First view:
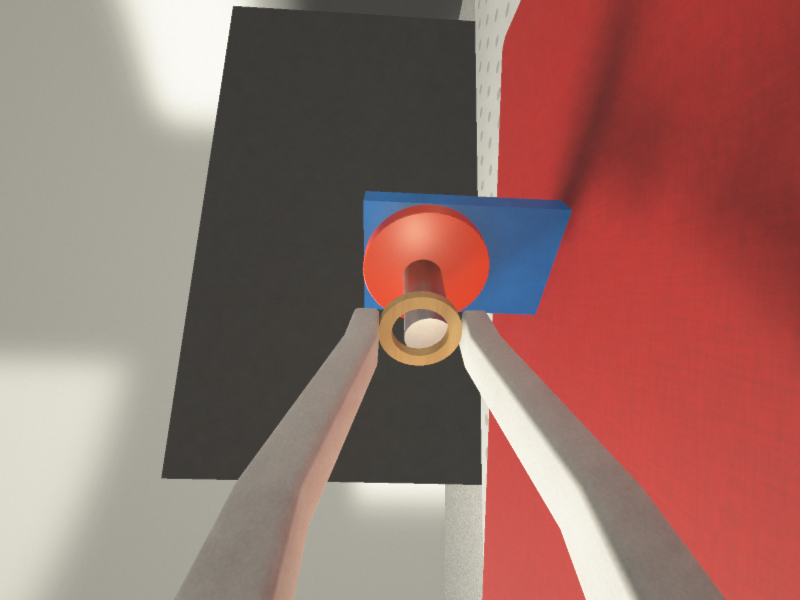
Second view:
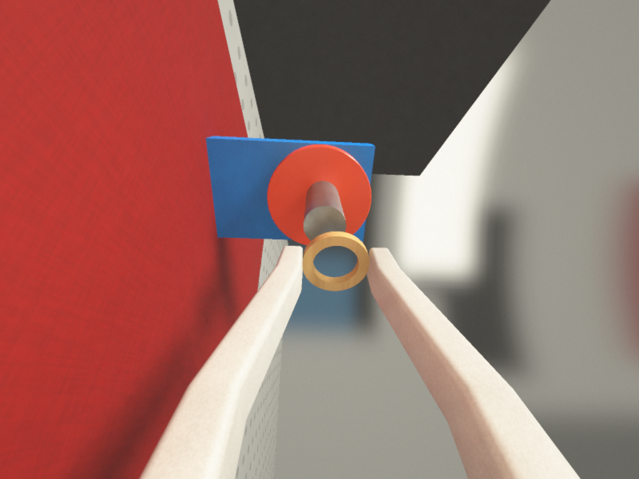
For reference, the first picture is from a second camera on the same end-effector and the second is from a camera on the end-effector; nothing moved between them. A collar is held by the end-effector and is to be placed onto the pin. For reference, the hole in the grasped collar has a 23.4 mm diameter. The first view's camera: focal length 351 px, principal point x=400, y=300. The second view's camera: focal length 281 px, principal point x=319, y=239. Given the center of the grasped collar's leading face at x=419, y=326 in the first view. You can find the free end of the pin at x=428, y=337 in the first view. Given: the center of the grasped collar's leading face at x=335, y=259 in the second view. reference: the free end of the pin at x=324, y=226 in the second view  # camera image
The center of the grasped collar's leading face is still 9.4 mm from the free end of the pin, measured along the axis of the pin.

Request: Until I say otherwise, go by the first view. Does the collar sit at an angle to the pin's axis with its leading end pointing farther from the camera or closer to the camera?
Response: farther

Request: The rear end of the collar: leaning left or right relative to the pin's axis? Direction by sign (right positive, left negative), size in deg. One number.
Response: 1

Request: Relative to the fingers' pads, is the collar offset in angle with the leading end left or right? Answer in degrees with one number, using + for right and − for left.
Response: 0

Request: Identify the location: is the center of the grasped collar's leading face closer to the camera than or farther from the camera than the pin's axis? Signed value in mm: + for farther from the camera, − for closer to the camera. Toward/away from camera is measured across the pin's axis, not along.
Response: -15.3

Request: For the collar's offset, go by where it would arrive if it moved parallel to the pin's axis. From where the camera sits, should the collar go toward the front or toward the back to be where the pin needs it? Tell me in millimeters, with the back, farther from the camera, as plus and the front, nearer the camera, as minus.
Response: +15.3 mm

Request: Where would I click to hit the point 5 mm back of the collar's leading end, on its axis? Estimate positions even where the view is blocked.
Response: x=420, y=333

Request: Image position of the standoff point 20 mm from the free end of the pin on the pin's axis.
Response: x=432, y=369

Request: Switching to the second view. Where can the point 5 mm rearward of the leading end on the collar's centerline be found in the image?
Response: x=335, y=265

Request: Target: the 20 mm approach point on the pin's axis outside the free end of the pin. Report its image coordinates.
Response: x=326, y=243

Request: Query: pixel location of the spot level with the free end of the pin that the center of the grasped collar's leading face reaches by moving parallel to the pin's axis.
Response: x=334, y=251

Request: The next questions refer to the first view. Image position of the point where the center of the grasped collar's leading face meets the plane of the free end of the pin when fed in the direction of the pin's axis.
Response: x=418, y=312
